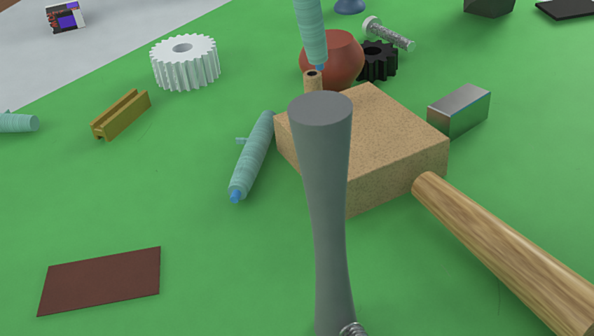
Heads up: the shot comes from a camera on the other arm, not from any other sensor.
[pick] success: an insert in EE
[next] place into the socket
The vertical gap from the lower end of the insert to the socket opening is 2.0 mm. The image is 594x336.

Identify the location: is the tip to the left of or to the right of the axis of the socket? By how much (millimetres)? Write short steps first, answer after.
Tip at (320, 68), socket at (312, 73)
Gap along the axis ≈ 2.0 mm
Pushed straight in, it lands at (320, 71)
Its miss has a component of 8.3 px to the right
Scale that way ≈ 1.99 px/mm
Offset = 8.3 / 1.99 = 4.2 mm
=> 4.2 mm right
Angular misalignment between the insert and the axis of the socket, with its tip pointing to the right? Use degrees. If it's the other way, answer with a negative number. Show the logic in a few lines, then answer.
Tip at (320, 68)
30 mm back along its center line: (309, 14)
If it were straight, that would be at (316, 10)
The difference has a component of 7.1 px to the left
At about 2.15 px/mm, that's 7.1 / 2.15 = 3.3 mm
Its upper end leans asin(3.3 / 30) = 6° that way, so its tip points to the right
=> +6
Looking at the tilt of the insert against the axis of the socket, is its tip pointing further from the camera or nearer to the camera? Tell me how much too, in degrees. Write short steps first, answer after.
If it were straight, the insert would be seen about 62° from end-on
It's seen about 57° from end-on
Its upper end leans 62 - 57 = 5° nearer to the camera, so its tip points further from the camera
=> 5° further
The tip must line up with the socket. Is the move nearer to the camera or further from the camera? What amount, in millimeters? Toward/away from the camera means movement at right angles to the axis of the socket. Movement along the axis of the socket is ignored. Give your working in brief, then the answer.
Tip at (320, 68), socket at (312, 73)
Gap along the axis ≈ 2.0 mm
Pushed straight in, it lands at (320, 71)
Its miss has a component of 0.9 px further from the camera
Scale that way ≈ 0.96 px/mm
Offset = 0.9 / 0.96 = 0.9 mm
=> 0.9 mm nearer
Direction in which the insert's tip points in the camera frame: [0.20, 0.71, 0.68]
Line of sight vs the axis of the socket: 62°
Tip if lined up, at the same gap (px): (311, 69)
